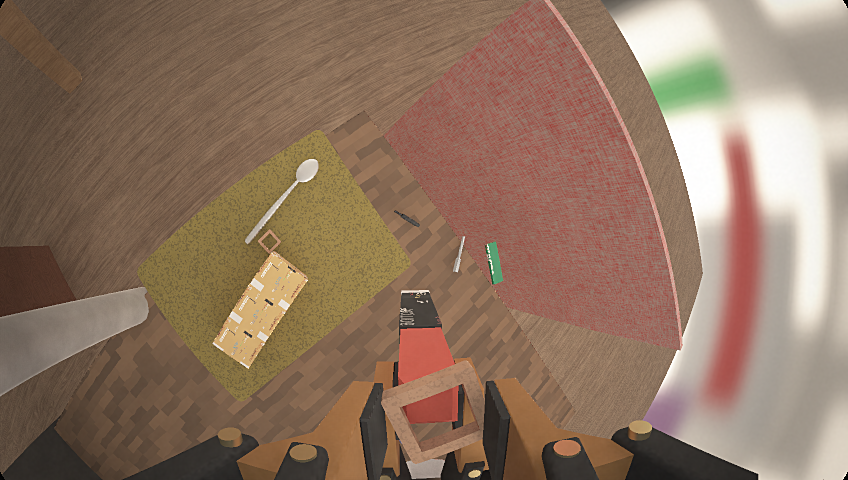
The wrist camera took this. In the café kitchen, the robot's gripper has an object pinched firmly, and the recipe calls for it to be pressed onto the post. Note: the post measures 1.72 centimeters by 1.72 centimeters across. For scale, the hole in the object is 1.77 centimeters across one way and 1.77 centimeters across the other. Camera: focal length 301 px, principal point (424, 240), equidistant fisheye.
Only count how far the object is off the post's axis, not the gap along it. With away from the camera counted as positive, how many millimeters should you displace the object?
-2.0 mm
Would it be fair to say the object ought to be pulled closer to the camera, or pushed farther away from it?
pulled
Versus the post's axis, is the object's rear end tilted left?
no
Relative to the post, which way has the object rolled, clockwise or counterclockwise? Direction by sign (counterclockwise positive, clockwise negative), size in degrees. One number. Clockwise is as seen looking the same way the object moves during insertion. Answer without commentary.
+18
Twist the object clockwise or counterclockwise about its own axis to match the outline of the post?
clockwise
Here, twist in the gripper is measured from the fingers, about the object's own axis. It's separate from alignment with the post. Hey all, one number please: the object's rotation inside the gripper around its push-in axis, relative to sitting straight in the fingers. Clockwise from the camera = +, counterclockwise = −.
-18°
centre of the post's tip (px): (429, 403)
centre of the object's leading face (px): (438, 411)
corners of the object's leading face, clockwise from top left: (379, 391), (467, 358), (489, 424), (411, 454)
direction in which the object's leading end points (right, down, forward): [-0.16, -0.01, 0.99]
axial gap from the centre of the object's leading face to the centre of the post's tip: 1.7 mm
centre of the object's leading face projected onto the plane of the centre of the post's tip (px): (437, 408)
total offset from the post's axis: 2.9 mm
